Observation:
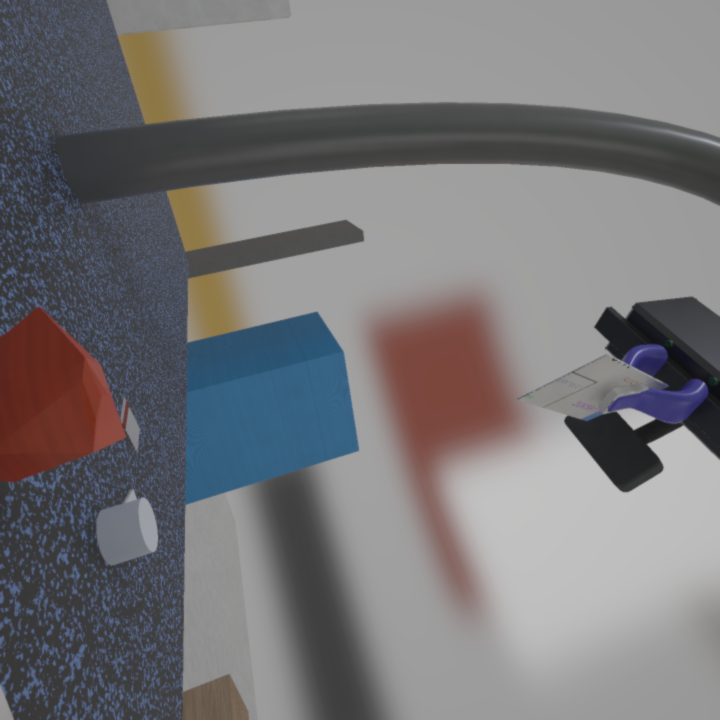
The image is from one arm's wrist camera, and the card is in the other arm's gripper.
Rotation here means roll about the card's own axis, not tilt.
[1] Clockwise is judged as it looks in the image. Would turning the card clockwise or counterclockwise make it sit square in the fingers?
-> Counterclockwise
